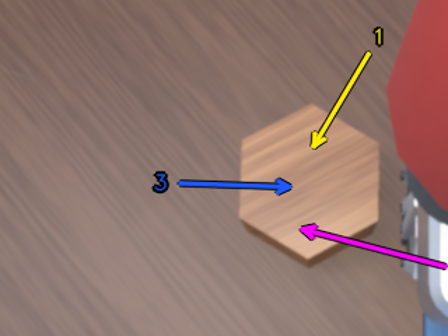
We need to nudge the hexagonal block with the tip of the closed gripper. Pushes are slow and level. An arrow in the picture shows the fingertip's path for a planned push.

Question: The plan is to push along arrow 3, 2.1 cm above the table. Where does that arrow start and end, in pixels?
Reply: From (180, 183) to (289, 186)

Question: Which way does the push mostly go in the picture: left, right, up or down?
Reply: right

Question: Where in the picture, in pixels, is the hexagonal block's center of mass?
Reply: (310, 189)

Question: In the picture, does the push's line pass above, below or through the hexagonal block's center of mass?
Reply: Through it

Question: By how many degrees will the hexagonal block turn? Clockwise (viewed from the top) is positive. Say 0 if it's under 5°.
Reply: 0
